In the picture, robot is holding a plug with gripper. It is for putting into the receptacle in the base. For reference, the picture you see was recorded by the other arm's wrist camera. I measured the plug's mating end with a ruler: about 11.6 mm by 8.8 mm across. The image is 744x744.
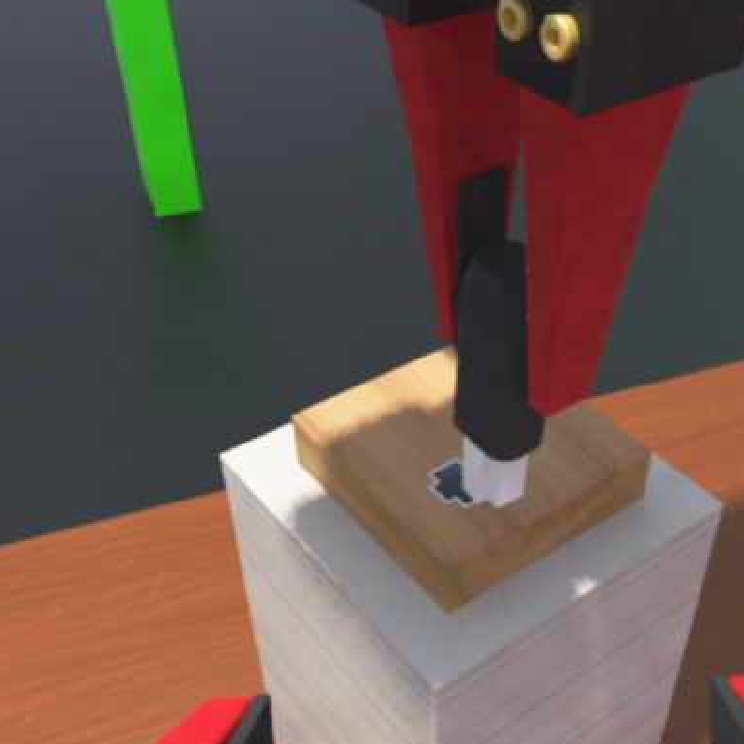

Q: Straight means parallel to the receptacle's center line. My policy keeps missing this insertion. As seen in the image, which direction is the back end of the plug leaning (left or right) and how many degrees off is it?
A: Right, 2 degrees
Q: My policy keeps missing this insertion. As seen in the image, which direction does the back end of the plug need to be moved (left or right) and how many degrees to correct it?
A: Left, 2 degrees
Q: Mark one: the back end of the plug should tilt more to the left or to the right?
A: left
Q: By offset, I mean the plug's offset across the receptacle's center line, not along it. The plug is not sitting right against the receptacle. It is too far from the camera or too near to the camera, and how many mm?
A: Too near to the camera, by 8.1 mm.
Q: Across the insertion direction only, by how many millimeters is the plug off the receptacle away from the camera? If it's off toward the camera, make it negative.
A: -8.1 mm
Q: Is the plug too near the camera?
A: Yes
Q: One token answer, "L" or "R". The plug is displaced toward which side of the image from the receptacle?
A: R
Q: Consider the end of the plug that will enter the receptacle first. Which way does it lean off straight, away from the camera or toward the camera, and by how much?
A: Away from the camera, 3°
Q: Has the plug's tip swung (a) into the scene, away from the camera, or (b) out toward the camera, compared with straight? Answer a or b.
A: a
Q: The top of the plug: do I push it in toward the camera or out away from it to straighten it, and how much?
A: Out away from the camera, 3 degrees
